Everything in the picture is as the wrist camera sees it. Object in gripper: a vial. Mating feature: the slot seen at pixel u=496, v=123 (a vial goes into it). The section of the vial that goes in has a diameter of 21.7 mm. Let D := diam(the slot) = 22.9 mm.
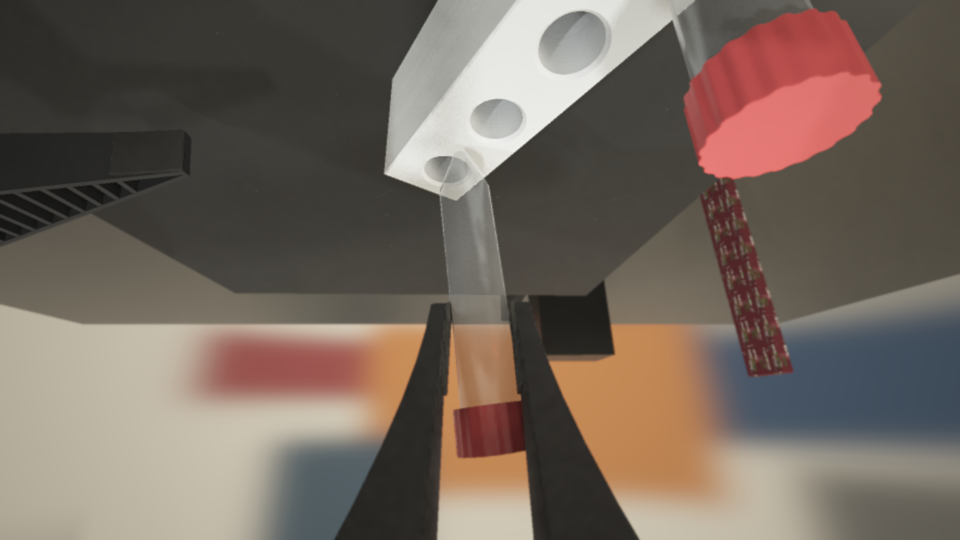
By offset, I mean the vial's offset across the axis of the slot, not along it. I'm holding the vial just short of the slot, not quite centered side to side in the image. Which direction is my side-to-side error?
Leftward.
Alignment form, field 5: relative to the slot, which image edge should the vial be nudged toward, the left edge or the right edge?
Right edge
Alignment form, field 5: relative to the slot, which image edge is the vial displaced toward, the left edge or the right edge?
Left edge
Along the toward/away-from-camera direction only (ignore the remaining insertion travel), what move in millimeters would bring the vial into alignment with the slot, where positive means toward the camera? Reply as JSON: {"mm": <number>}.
{"mm": 11.2}
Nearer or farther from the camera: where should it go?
nearer
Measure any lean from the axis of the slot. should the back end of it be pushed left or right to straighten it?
left
